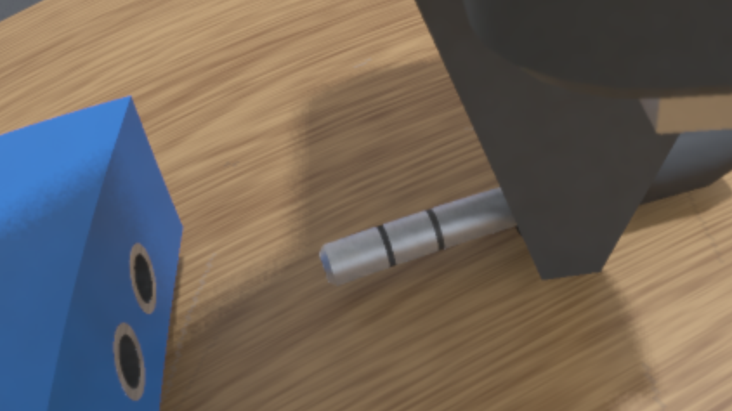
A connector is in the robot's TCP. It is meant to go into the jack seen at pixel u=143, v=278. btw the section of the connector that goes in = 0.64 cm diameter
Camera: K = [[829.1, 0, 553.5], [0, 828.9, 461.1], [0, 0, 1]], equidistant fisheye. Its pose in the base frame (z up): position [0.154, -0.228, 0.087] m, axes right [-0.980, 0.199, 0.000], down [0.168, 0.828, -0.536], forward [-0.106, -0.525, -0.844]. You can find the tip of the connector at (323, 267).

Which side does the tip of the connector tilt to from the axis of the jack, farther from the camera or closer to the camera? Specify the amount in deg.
9° closer
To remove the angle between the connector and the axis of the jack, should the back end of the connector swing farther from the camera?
no
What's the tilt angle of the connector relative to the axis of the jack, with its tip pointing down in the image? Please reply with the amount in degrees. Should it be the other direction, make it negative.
9
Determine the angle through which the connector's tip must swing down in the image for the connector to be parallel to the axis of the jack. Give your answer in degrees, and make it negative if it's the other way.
-9
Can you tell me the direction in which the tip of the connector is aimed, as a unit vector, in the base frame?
[0.98, 0.22, -0.02]
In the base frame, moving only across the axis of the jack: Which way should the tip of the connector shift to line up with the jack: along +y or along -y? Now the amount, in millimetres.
5.3 mm +y
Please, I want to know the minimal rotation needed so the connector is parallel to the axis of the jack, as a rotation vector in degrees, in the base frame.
[0, -1, -13]
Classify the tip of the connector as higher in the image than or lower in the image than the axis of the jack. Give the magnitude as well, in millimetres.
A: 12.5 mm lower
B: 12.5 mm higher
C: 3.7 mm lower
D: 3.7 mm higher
C
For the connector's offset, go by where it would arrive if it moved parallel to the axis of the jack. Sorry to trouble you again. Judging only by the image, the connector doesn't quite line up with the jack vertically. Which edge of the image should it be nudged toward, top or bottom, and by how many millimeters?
Top, 3.7 mm
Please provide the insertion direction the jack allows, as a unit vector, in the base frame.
[1.00, 0.00, 0.00]
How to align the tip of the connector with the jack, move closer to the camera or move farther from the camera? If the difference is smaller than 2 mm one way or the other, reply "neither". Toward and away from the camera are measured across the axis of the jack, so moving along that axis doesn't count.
closer
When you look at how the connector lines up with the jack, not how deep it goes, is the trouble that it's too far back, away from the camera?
Yes
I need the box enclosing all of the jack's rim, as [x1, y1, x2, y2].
[133, 253, 152, 303]
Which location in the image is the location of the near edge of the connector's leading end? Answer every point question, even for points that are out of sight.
(324, 267)
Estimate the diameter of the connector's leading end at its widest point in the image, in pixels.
30
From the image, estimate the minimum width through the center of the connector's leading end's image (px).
1
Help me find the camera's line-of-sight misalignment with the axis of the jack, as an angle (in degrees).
70
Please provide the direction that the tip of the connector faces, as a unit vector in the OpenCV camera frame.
[-0.91, 0.36, -0.20]
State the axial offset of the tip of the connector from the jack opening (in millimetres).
23.7
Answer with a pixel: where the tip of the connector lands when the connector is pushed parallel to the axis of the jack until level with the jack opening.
(170, 299)
